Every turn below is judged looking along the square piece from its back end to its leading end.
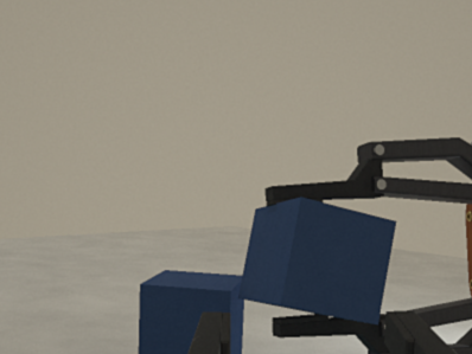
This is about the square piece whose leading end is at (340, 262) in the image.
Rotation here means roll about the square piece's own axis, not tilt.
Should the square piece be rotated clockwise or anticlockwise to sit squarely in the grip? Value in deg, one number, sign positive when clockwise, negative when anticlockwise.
15
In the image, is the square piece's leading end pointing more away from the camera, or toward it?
Toward
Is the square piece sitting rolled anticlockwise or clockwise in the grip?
Anticlockwise
